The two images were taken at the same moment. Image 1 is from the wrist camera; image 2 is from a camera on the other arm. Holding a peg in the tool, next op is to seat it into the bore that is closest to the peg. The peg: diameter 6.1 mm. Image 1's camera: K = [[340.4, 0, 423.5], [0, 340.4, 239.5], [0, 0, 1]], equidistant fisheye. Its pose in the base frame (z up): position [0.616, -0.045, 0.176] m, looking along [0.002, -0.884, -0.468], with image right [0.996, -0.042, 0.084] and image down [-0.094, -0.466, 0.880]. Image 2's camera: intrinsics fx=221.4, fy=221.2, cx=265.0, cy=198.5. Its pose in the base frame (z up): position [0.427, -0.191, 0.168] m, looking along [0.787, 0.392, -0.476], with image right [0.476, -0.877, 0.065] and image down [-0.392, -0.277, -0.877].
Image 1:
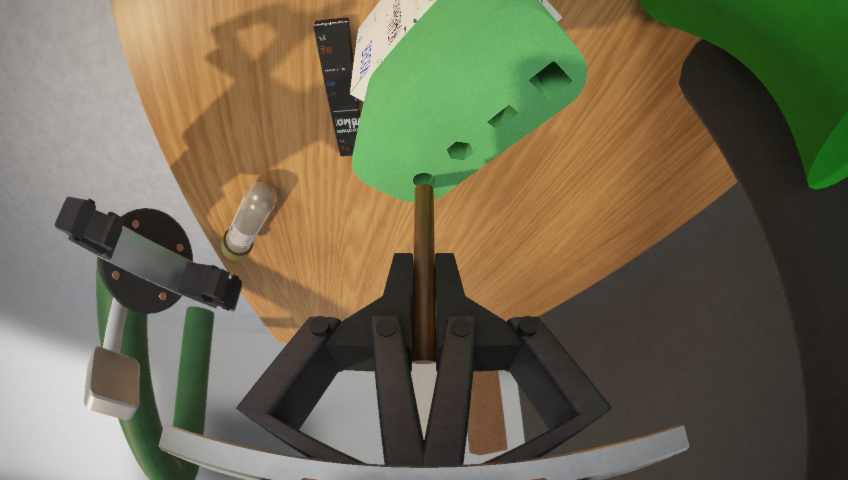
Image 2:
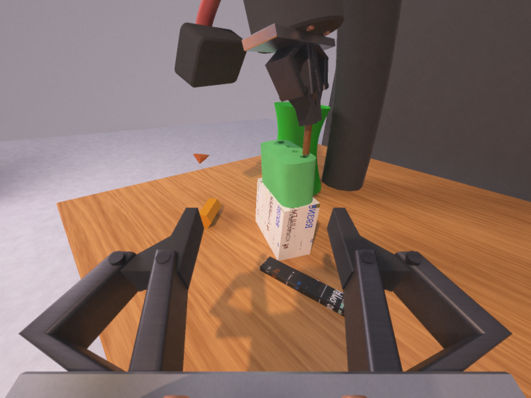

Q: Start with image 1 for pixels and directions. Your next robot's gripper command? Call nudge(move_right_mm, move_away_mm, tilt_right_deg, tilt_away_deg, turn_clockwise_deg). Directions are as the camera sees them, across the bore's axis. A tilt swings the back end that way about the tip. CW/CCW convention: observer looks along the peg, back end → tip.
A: nudge(0.0, -1.4, 0, -2, 0)
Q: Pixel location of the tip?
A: [424, 189]
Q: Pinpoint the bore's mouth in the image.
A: [424, 180]
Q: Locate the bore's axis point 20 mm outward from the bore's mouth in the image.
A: [424, 232]
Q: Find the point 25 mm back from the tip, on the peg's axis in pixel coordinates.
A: [424, 260]
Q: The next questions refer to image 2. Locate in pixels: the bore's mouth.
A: [304, 156]
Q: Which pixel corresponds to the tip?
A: [305, 154]
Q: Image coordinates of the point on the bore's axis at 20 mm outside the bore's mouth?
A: [305, 134]
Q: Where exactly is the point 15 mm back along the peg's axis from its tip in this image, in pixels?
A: [307, 137]
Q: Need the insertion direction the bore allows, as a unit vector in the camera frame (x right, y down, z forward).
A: [0.04, 0.86, 0.51]
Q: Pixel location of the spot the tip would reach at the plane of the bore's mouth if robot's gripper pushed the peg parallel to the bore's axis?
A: [305, 156]
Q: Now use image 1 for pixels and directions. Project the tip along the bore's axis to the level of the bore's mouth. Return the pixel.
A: [424, 183]
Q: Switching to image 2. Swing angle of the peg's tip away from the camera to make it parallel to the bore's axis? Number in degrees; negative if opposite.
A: -1
